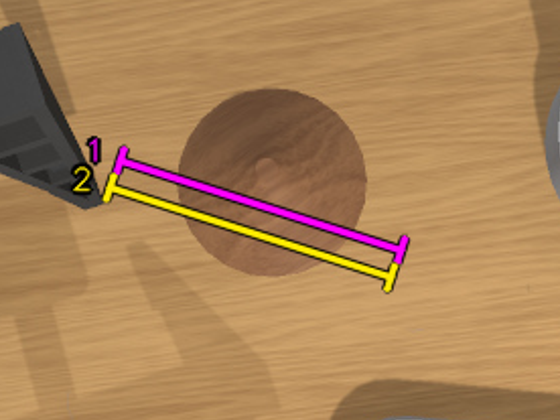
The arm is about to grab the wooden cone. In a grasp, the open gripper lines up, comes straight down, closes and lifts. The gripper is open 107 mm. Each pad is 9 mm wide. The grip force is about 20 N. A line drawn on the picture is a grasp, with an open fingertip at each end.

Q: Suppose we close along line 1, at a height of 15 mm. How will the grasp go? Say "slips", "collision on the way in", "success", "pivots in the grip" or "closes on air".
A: slips
